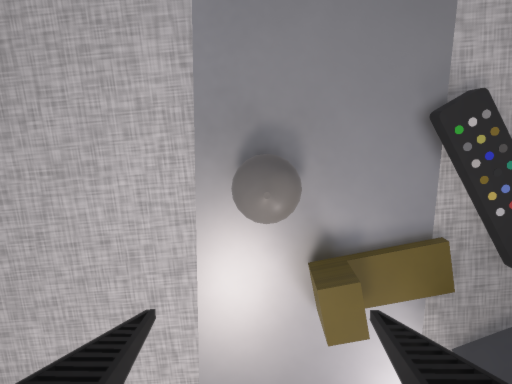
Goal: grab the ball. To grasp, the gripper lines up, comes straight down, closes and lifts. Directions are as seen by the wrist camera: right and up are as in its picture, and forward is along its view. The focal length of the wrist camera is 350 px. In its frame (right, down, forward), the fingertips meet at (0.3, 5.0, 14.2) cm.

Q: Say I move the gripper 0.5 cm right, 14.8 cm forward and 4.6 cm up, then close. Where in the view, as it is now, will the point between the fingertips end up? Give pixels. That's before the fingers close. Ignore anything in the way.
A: (264, 196)

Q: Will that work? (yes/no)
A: yes
